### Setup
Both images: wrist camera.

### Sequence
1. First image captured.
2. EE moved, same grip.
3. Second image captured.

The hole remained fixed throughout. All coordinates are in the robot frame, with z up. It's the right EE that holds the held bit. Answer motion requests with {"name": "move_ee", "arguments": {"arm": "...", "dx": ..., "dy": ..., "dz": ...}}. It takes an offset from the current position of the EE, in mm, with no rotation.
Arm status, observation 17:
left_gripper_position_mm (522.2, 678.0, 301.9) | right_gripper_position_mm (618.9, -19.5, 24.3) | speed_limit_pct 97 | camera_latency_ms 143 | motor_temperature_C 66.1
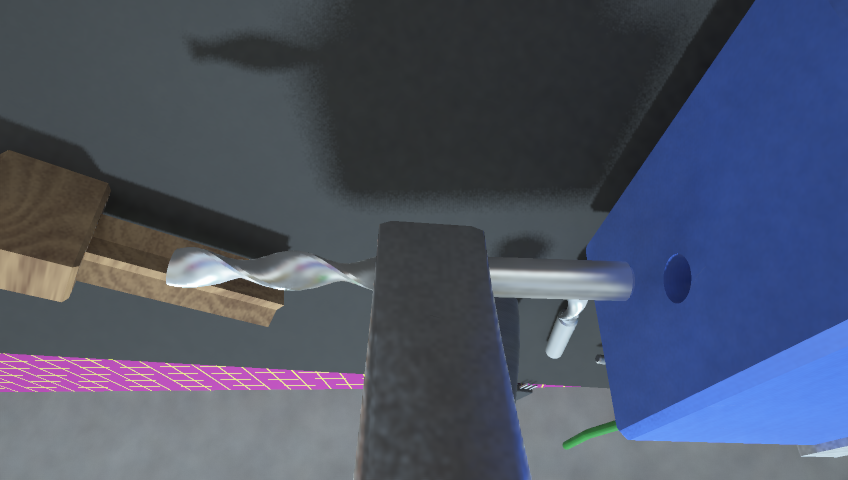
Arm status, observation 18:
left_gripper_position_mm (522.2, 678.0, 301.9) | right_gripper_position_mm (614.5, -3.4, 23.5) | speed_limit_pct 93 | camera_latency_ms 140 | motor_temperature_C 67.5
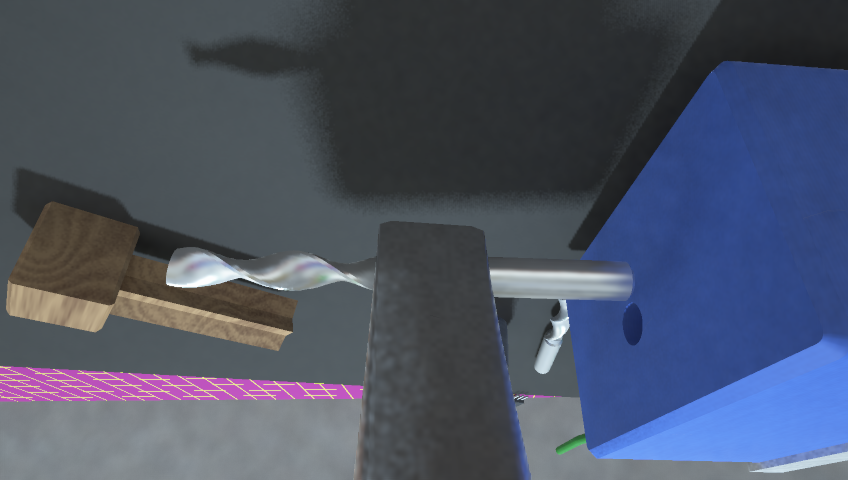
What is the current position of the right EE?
(614.5, -3.4, 23.5)
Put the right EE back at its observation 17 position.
{"name": "move_ee", "arguments": {"arm": "right", "dx": 4.4, "dy": -16.1, "dz": 0.8}}
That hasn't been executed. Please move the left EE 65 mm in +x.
{"name": "move_ee", "arguments": {"arm": "left", "dx": 65.0, "dy": 0.0, "dz": 0.0}}
